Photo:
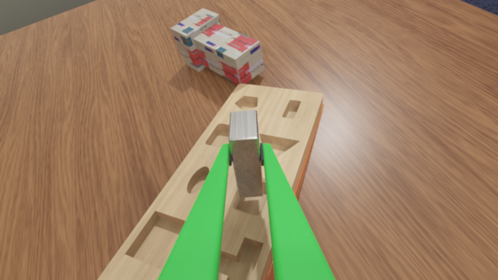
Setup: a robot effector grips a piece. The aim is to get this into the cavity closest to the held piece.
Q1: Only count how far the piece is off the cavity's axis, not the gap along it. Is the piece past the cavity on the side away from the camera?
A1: Yes
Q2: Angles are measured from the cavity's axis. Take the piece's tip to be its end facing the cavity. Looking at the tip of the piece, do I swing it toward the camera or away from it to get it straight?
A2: Away
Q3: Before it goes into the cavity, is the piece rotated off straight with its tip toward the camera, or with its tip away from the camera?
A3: It's rotated with its tip toward the camera.
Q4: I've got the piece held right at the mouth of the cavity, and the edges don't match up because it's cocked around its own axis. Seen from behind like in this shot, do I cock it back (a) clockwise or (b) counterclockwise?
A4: a
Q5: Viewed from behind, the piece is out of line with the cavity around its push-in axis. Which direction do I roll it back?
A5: Clockwise
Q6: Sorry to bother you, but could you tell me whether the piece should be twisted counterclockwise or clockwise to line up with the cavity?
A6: Clockwise
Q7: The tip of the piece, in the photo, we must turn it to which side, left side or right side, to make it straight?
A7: right
